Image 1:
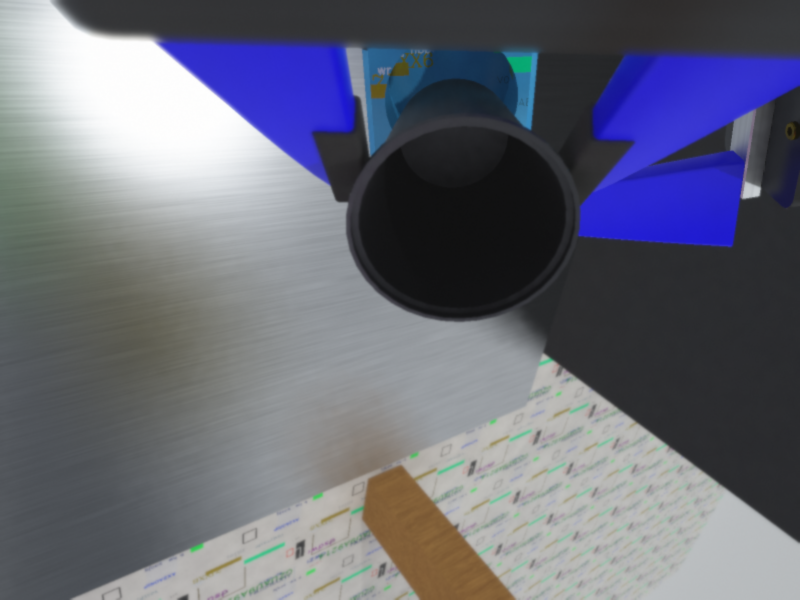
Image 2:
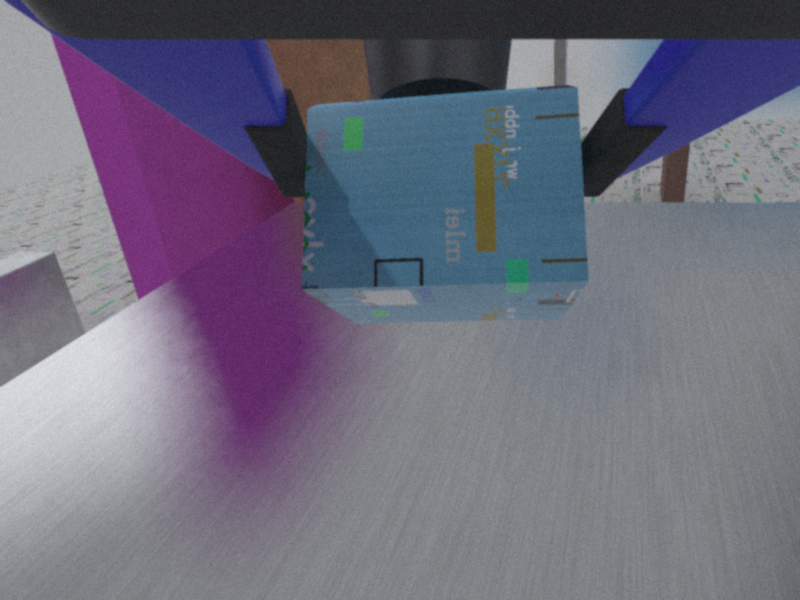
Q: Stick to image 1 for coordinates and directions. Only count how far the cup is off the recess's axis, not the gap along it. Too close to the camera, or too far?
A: Too far.
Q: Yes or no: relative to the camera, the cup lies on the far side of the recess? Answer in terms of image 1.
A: Yes
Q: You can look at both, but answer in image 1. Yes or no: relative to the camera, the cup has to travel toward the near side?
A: Yes
